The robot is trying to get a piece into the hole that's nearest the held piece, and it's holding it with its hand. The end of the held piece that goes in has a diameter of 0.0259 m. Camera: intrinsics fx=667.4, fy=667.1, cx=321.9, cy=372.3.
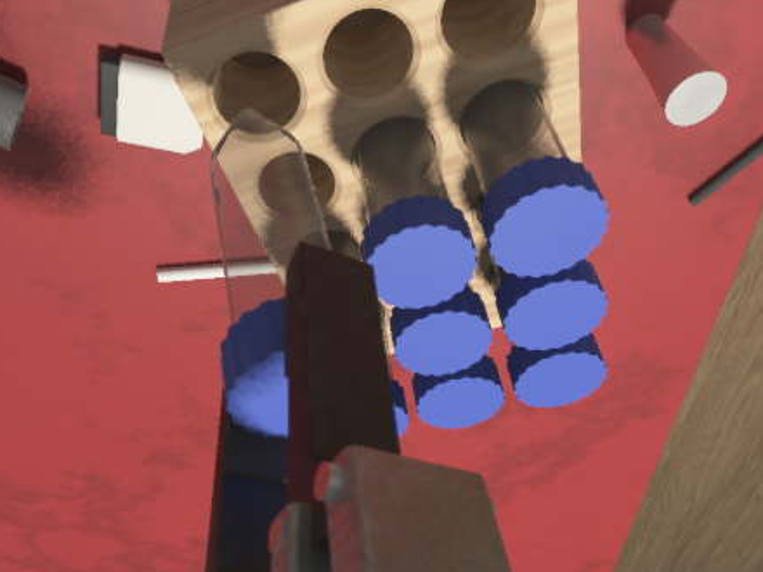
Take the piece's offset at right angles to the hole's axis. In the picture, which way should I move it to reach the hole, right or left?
right

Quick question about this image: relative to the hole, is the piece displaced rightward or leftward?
It's displaced leftward.

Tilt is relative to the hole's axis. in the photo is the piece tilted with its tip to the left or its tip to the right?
left

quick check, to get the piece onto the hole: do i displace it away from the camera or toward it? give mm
away from the camera, 3.1 mm

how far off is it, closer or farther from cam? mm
closer, 3.1 mm

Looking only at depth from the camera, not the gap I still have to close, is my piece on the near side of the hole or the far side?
It's on the near side.
